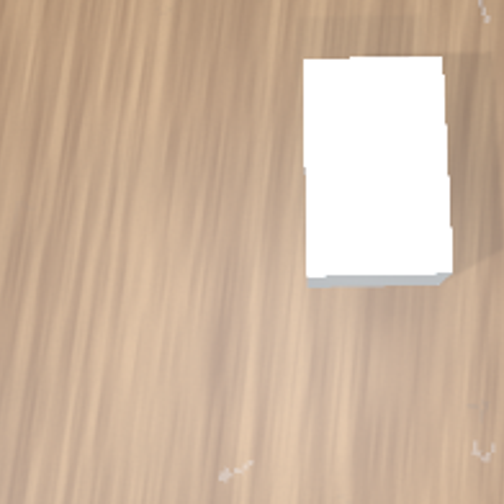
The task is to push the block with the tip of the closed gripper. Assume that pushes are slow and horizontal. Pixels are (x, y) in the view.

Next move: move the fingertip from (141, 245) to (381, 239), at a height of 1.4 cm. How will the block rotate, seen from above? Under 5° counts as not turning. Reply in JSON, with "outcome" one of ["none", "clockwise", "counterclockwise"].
{"outcome": "counterclockwise"}
